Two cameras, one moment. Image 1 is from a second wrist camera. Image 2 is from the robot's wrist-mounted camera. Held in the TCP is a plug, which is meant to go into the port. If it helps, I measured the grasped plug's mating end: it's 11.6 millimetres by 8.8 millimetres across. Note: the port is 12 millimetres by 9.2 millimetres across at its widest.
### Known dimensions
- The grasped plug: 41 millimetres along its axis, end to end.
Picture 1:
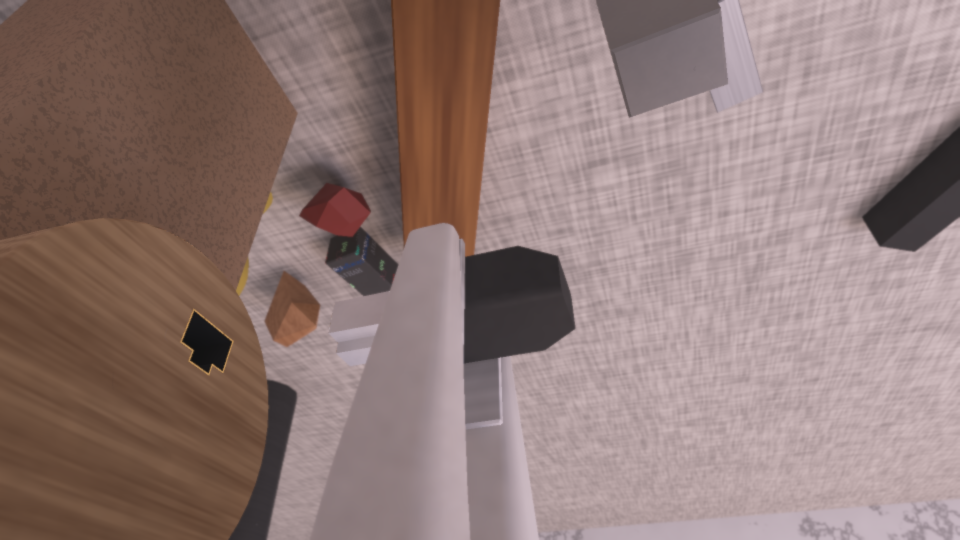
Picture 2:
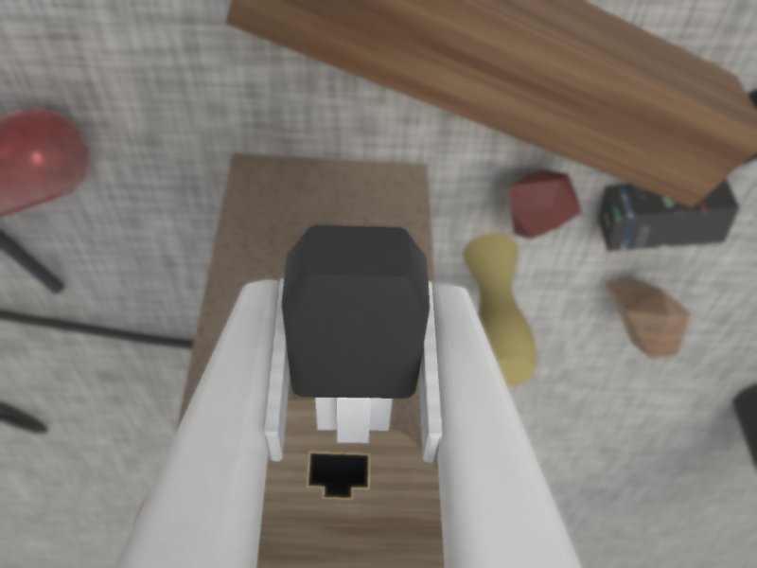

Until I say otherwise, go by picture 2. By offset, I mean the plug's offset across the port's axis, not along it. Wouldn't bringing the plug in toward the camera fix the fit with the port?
No
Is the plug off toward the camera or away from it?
toward
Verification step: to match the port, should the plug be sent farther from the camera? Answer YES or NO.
YES
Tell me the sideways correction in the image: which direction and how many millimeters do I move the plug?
Left, 2 mm
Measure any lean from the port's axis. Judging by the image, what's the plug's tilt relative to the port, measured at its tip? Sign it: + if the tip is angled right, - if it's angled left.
2.0°
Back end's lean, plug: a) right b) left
b
